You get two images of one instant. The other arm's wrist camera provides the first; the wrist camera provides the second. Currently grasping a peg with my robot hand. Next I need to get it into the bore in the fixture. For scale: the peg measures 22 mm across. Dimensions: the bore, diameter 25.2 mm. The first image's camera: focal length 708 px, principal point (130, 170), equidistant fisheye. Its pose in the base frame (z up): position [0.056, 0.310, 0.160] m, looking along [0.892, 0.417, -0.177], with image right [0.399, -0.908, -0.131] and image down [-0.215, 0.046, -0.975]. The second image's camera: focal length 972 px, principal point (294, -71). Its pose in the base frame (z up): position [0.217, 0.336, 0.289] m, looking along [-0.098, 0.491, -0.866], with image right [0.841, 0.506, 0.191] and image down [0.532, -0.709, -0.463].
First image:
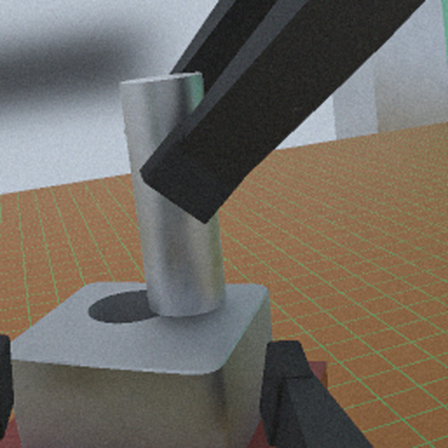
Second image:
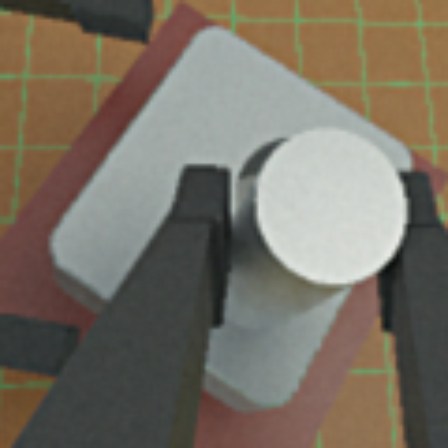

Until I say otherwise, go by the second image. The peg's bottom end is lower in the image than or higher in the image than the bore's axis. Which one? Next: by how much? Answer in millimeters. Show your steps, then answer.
Tip at (261, 271), bore at (294, 196)
Gap along the axis ≈ 1.2 mm
Pushed straight in, it lands at (260, 272)
Its miss has a component of 77.4 px toward the bottom of the picture
Scale that way ≈ 5.02 px/mm
Offset = 77.4 / 5.02 = 15.4 mm
Answer: Lower, 15.4 mm
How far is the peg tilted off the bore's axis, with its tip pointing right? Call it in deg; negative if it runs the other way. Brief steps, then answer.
Tip at (261, 271)
50 mm back along its center line: (313, 221)
If it were straight, that would be at (313, 221)
The difference has a component of 0.0 px left
At about 6.3 px/mm, that's 0.0 / 6.3 = 0.0 mm
Its back end leans asin(0.0 / 50) = 0° that way
Answer: 0
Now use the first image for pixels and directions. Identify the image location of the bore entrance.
(131, 306)
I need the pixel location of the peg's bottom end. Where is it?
(187, 301)
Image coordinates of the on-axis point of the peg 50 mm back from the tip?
(166, 124)
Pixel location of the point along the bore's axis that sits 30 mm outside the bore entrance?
(116, 205)
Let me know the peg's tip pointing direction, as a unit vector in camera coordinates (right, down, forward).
[0.13, 0.98, 0.18]
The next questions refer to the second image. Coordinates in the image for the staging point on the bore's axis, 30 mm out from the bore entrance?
(325, 159)
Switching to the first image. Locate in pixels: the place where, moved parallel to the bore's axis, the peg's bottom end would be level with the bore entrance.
(188, 304)
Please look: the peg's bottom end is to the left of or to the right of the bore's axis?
Right
